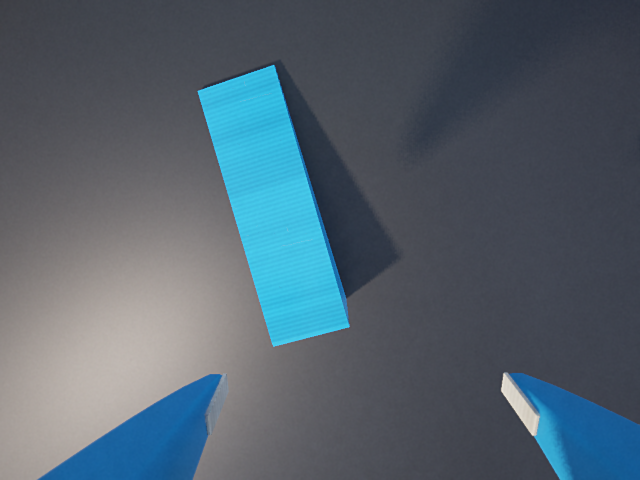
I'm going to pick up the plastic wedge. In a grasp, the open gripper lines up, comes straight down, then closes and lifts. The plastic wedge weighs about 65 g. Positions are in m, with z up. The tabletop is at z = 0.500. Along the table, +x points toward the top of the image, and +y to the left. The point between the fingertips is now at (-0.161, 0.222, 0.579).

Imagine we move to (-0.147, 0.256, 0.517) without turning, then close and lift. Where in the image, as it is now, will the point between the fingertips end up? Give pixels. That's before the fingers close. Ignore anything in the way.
(281, 268)

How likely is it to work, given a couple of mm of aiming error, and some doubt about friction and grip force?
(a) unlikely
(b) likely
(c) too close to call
b

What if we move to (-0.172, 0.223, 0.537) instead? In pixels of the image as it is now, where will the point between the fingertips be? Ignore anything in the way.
(351, 339)

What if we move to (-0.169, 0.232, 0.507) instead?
(331, 302)

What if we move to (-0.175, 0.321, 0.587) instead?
(44, 432)

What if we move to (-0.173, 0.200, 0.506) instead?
(392, 309)
